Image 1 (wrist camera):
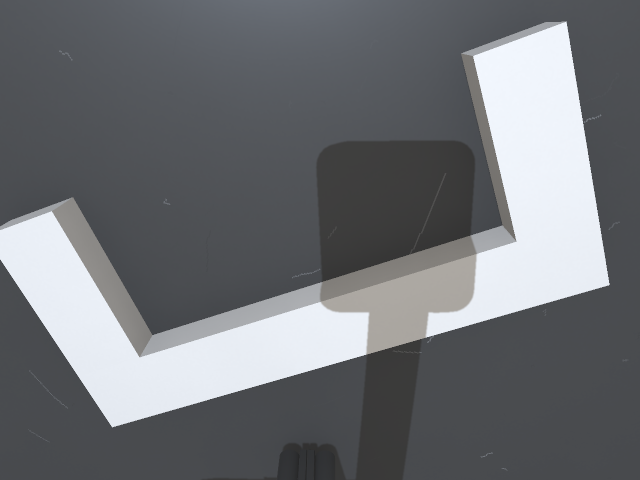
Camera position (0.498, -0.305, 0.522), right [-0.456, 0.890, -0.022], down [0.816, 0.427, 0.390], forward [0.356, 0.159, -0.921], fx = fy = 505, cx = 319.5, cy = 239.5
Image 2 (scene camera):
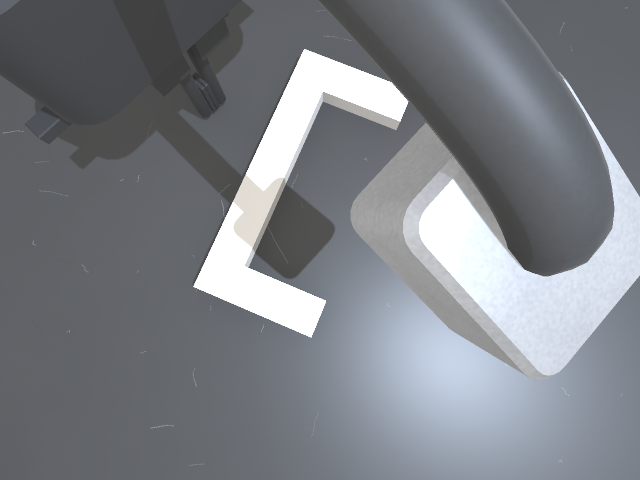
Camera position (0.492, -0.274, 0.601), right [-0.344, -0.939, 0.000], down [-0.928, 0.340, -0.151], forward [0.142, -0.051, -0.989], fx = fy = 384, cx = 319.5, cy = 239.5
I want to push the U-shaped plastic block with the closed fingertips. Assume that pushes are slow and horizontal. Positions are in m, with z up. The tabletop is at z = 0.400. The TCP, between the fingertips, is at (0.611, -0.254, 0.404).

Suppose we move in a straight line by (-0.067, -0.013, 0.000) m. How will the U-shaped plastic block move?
It slides, and turns counterclockwise by about 10° (seen from above).

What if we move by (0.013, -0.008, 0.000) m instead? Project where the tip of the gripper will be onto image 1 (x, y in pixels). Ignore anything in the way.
(267, 478)
